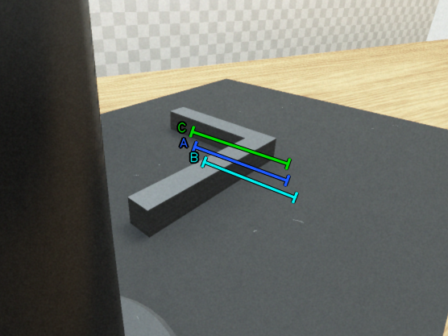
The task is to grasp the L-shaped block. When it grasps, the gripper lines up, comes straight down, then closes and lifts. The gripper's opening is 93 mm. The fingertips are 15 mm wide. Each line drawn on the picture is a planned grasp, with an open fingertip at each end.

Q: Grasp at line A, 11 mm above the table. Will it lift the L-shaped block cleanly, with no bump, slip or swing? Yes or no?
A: Yes
